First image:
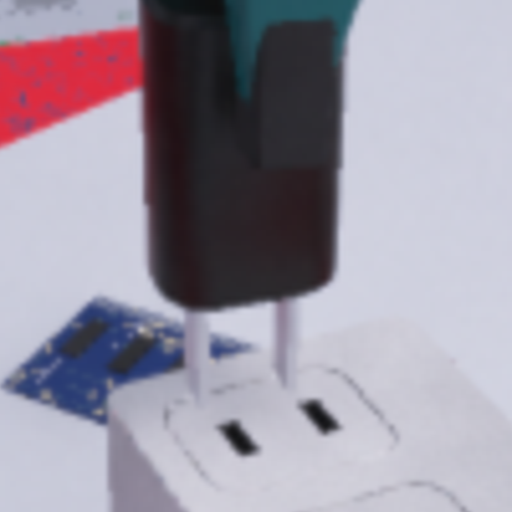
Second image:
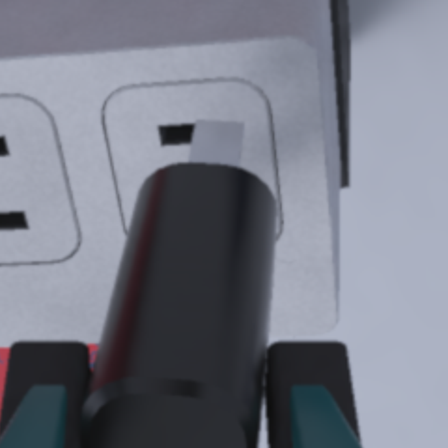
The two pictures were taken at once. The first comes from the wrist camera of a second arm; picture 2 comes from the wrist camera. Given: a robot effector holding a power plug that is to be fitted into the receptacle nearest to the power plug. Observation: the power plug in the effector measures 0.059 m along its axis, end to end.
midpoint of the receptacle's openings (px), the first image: (279, 427)
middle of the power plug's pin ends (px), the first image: (241, 389)
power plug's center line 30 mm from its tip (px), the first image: (242, 197)
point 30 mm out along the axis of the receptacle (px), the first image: (287, 239)
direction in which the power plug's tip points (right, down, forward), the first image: [-0.01, 0.71, 0.70]
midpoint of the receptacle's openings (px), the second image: (194, 173)
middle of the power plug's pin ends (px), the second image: (219, 165)
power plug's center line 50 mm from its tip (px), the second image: (177, 419)
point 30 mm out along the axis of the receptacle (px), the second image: (170, 307)
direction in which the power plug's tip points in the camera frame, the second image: [0.11, -0.61, 0.79]
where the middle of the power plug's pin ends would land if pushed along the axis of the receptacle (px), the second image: (222, 147)
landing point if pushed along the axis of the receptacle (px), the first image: (240, 417)

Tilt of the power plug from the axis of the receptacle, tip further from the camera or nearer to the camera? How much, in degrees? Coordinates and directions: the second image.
further, 1 deg

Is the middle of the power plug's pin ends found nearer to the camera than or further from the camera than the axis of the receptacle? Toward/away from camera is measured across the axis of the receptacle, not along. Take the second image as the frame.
nearer

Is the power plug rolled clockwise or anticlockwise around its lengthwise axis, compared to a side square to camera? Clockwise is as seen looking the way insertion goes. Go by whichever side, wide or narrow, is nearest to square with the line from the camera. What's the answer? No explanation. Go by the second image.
anticlockwise

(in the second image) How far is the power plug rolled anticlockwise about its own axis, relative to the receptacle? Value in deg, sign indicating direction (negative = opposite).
-8

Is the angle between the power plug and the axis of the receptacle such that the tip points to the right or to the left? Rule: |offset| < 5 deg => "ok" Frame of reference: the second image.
ok
